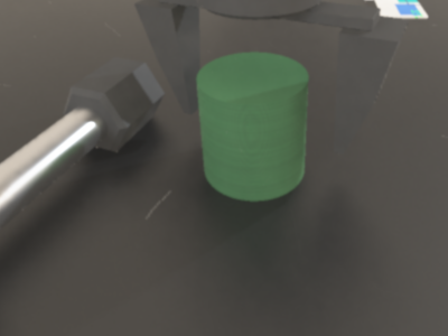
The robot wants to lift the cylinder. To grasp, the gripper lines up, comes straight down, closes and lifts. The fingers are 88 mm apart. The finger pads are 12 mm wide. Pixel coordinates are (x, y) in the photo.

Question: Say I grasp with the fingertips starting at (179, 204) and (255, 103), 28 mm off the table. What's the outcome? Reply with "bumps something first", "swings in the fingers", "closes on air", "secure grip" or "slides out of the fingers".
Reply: bumps something first
